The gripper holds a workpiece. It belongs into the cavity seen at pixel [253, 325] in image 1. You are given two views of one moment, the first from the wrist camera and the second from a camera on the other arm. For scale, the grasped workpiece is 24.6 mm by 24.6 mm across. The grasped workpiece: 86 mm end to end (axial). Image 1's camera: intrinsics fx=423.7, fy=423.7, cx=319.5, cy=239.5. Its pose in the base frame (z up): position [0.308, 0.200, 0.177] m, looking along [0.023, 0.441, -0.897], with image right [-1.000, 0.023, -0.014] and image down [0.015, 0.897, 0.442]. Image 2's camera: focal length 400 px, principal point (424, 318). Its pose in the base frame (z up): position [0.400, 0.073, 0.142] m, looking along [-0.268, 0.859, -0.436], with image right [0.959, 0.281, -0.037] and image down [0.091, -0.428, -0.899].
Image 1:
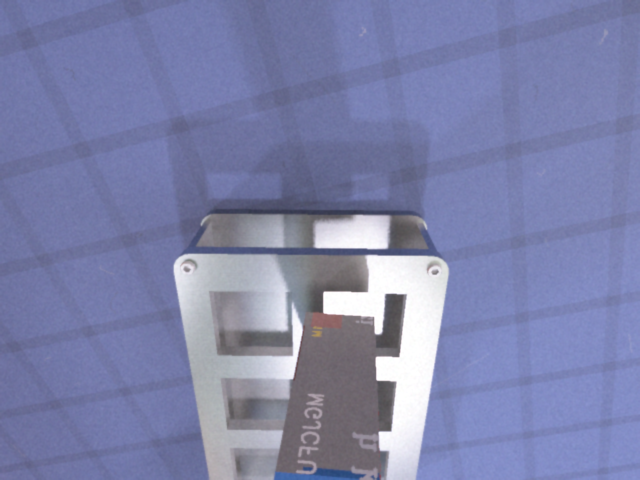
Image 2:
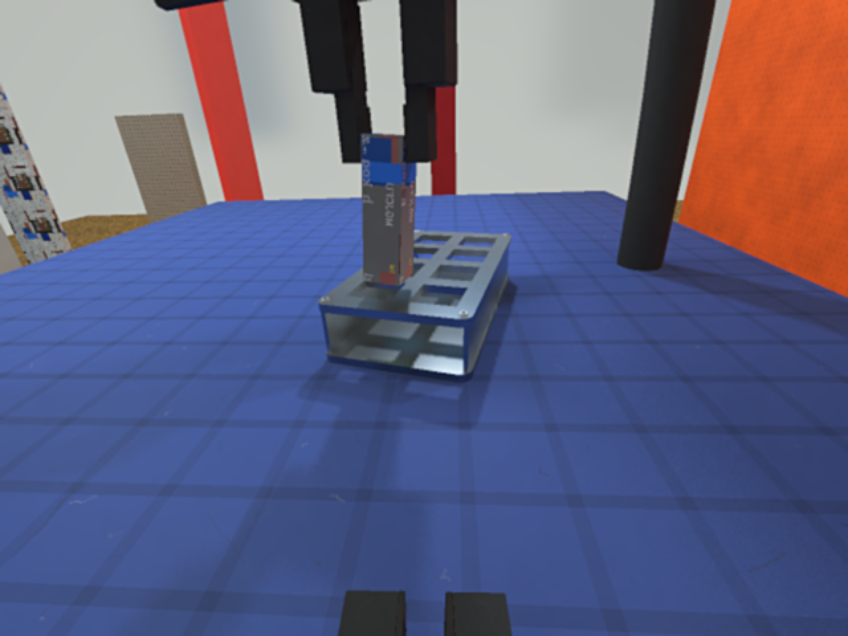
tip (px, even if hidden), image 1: (339, 339)
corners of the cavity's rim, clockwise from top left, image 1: (208, 291), (291, 292), (293, 356), (217, 355)
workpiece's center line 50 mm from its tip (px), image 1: (330, 465)
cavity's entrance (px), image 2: (438, 294)
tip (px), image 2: (388, 277)
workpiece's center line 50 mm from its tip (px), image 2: (389, 199)
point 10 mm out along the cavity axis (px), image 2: (438, 280)
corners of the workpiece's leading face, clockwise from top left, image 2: (364, 280), (379, 270), (411, 275), (398, 286)
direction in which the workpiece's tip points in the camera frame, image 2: [-0.05, 0.90, 0.43]
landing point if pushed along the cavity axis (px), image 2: (389, 290)
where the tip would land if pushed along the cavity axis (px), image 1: (338, 323)
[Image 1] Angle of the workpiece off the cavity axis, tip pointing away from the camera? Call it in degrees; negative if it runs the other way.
-3
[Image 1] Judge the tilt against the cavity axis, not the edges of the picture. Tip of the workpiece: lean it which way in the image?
Left
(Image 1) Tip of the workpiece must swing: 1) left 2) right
1
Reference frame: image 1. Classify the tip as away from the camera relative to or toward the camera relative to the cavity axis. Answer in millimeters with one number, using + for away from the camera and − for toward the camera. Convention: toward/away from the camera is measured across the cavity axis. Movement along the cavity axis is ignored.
-5
